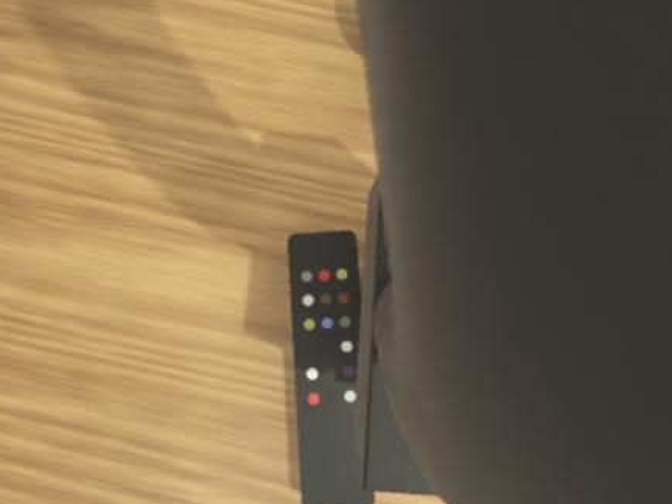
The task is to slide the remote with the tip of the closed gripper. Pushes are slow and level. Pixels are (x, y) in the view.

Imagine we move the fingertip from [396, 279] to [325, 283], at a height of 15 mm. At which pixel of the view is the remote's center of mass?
[330, 362]

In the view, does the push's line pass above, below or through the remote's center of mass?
Above it

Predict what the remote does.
It slides, and turns counterclockwise by about 15° (seen from above).
